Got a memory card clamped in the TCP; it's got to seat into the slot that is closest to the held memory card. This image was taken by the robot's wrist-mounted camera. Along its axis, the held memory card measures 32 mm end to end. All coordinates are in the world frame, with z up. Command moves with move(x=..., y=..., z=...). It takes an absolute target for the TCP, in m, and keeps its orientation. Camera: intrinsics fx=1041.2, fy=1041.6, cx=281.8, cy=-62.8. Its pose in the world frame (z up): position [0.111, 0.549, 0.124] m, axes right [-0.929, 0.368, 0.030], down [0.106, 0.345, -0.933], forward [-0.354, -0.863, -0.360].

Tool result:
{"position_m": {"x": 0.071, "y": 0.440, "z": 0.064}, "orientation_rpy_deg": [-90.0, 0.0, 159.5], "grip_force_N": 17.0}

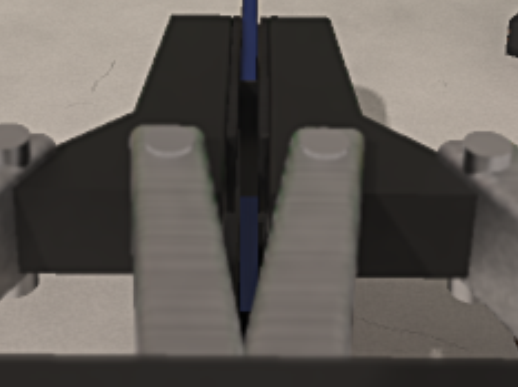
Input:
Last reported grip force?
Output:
17.0 N
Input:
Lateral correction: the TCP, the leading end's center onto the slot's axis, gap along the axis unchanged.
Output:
move(x=0.071, y=0.440, z=0.064)
